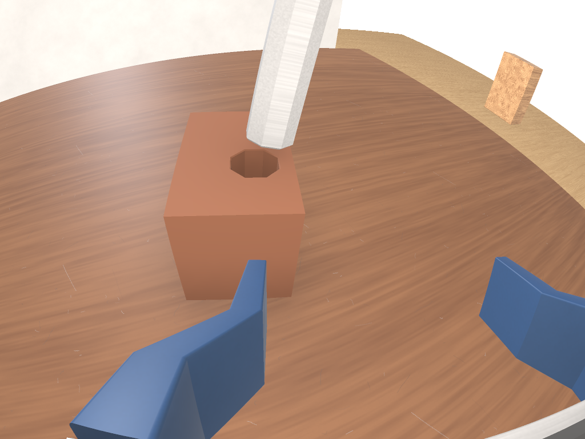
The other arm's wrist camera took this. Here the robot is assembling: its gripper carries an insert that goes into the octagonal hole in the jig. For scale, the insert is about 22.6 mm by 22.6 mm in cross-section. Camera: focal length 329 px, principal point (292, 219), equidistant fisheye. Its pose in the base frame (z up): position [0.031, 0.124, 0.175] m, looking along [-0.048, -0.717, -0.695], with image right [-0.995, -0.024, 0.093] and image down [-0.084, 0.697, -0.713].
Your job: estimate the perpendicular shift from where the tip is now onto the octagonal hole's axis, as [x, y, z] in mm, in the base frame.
[5.5, 9.9, 0.0]

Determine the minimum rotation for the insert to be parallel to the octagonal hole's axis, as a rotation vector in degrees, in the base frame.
[-7, 8, 0]

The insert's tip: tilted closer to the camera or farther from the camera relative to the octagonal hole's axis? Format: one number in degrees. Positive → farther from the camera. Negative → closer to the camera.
-6

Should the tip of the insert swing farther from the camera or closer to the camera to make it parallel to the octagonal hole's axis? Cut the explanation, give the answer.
Farther

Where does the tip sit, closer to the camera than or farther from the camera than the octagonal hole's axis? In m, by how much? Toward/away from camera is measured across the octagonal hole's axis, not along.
Farther, 0.0095 m

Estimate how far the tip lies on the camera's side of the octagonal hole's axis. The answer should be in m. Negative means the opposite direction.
-0.0095

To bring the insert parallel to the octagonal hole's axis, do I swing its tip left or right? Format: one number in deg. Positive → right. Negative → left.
+9

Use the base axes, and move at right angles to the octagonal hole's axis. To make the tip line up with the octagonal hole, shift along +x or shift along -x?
+x
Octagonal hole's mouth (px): (254, 162)
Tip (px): (268, 139)
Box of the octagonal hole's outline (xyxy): [230, 149, 279, 176]
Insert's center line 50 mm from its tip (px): (292, 39)
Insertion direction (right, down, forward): [-0.09, 0.71, 0.70]
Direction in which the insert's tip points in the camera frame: [-0.23, 0.77, 0.59]
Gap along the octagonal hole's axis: 0.0077 m
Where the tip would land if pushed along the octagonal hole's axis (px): (267, 152)
